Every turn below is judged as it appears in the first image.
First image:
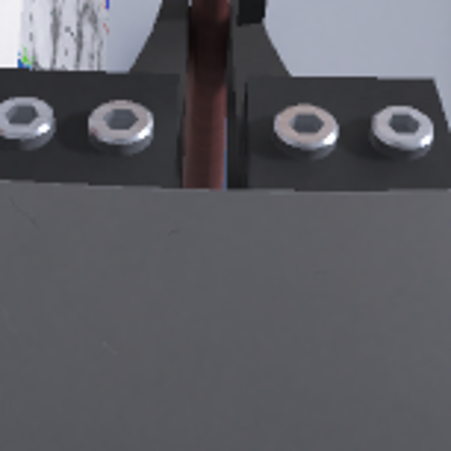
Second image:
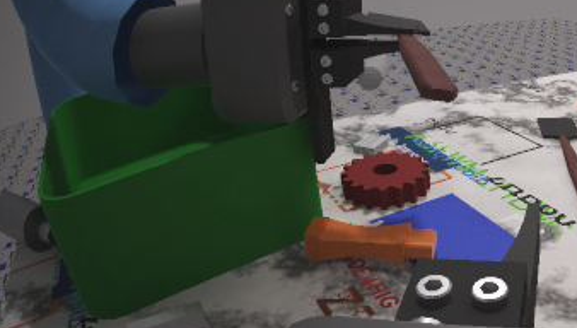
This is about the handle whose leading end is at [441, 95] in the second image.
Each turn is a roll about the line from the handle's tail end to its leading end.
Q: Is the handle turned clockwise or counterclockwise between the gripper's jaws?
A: Counterclockwise
